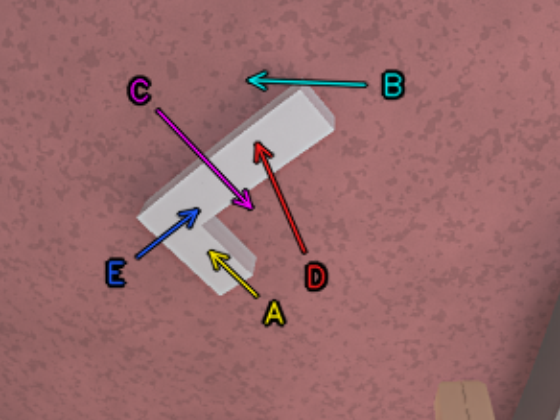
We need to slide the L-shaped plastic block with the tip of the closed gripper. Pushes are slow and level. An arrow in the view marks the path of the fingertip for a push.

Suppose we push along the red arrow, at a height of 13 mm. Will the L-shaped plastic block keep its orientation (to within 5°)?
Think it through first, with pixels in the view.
The push goes from (304, 251) to (257, 144).
In the view, it goes mostly up.
The center of mass is at (225, 192). Projected to the push's height, it's at (224, 196).
The push's line passes right of the center of mass.
Pushing up, right of the center of mass, turns it counterclockwise.
Answer: No
